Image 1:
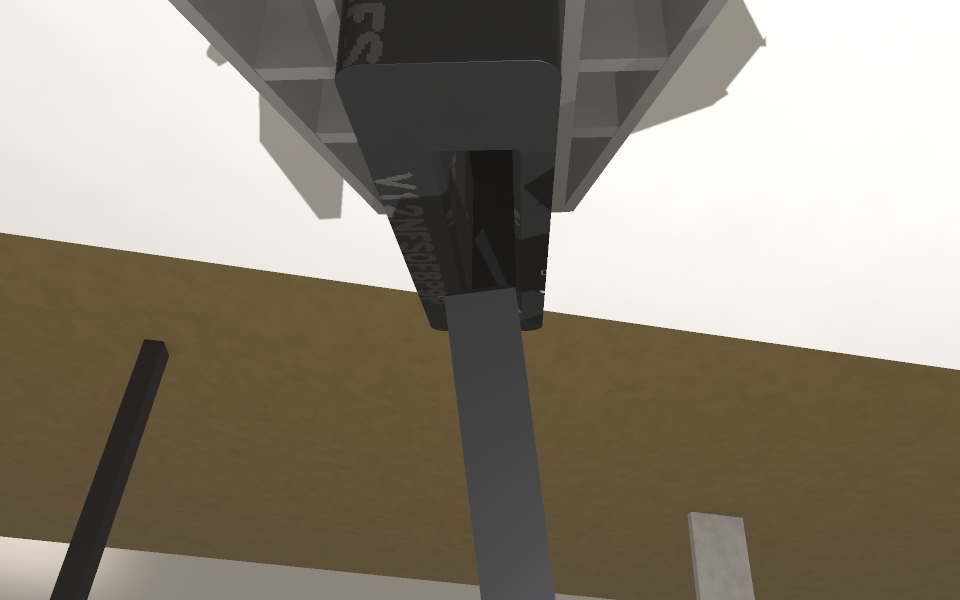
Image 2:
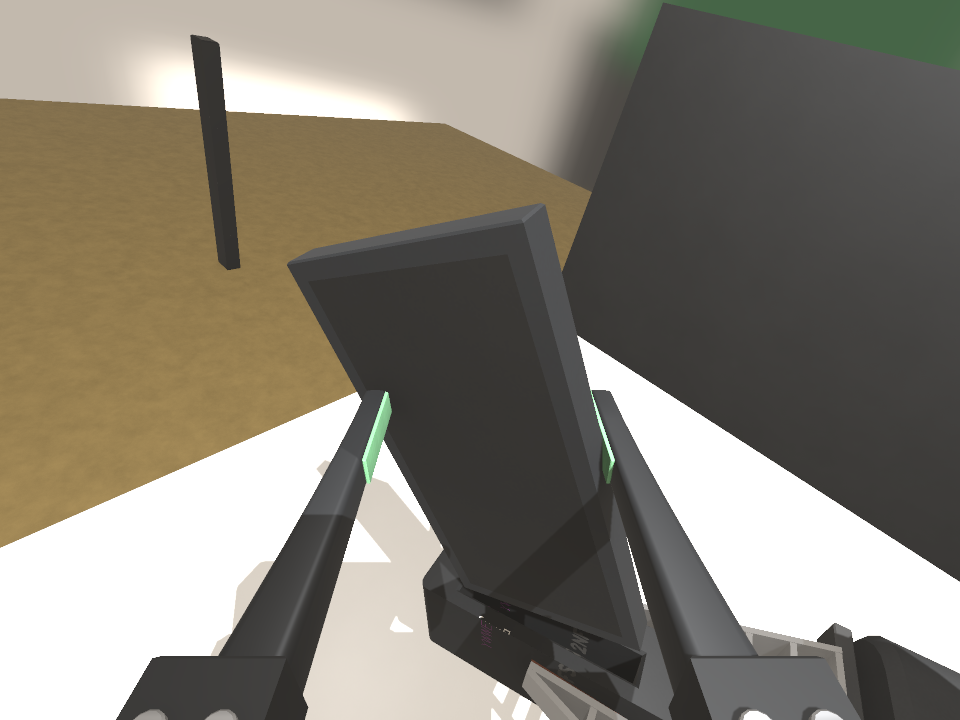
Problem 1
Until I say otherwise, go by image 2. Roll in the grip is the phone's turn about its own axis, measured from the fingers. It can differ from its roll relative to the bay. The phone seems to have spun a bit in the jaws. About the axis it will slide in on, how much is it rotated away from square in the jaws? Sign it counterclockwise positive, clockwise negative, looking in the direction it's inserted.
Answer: -29.3°
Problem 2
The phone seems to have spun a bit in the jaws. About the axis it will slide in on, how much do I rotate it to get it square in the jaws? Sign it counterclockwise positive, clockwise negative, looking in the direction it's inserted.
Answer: 29.3°
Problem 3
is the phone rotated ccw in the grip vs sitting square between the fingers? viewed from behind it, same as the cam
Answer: no
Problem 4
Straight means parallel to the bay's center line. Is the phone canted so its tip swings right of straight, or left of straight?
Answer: Right
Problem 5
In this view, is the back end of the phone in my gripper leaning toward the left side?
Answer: Yes
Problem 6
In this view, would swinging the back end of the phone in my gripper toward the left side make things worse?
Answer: Yes
